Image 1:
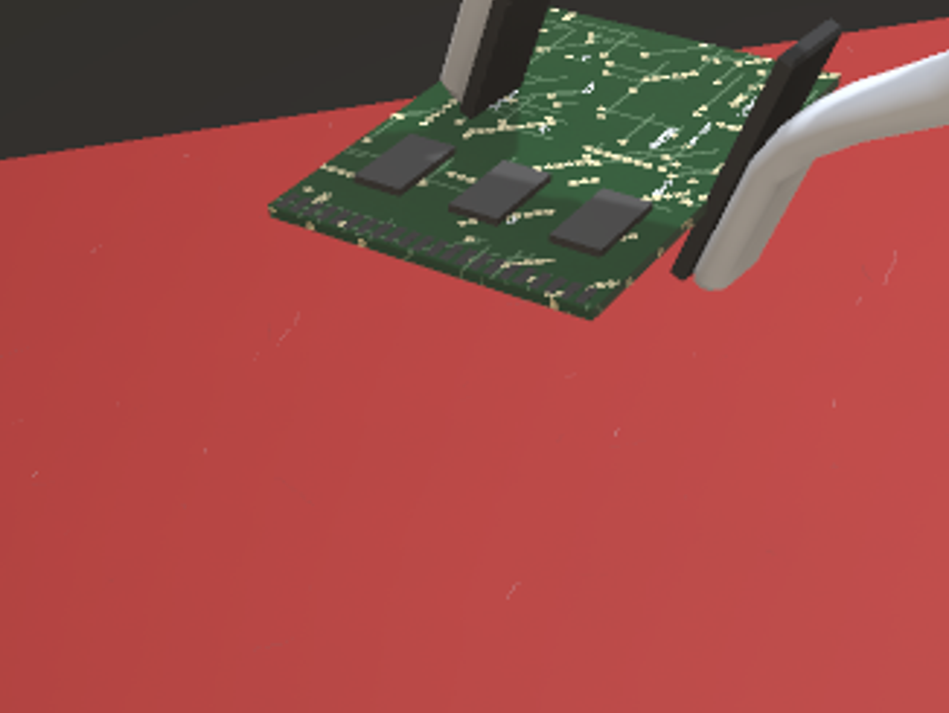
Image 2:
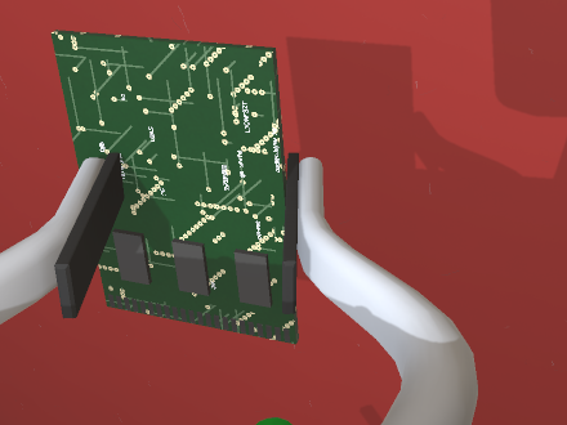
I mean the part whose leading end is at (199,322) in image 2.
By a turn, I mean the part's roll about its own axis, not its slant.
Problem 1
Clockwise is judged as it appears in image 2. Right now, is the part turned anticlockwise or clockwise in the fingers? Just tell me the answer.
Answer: clockwise
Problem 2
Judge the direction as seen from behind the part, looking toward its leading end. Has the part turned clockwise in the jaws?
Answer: yes
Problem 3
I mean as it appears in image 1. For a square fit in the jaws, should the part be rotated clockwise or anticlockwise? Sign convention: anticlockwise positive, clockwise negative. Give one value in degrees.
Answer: -19
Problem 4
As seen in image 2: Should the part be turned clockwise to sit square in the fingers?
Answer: no
